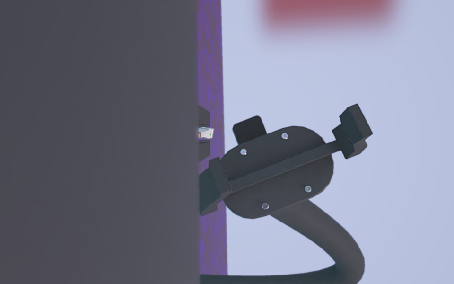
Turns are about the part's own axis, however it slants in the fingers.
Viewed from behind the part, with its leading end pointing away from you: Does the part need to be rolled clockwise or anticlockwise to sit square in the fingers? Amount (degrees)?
anticlockwise, 9°
